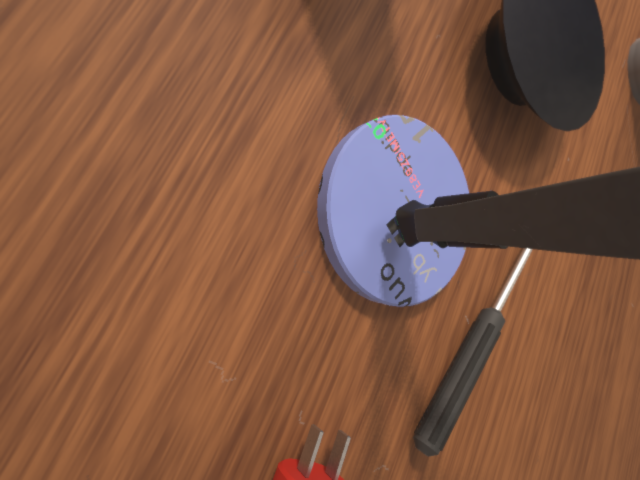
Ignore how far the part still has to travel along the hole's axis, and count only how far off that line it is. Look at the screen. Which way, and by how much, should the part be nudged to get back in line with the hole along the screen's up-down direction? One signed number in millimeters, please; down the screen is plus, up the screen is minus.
+1.6 mm
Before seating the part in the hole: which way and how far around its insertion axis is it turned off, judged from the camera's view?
clockwise 12°
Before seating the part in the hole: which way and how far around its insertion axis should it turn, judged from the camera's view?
counterclockwise 12°
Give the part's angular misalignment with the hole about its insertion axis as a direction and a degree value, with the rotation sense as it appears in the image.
clockwise 12 deg
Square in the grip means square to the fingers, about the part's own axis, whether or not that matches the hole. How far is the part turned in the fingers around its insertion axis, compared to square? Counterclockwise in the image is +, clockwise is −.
19°
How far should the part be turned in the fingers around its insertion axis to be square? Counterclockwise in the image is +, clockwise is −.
-19°
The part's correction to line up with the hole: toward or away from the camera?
Away
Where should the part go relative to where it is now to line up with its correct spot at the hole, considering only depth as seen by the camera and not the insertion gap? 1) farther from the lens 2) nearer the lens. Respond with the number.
1
